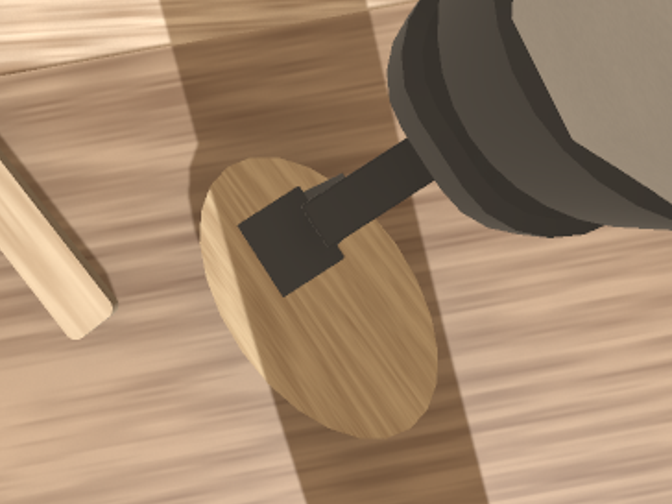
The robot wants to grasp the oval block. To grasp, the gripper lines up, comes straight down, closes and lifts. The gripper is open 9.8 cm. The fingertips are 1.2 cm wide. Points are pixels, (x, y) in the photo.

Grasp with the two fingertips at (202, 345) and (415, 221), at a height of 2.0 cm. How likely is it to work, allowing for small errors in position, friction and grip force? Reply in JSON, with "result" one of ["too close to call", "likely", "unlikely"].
{"result": "likely"}
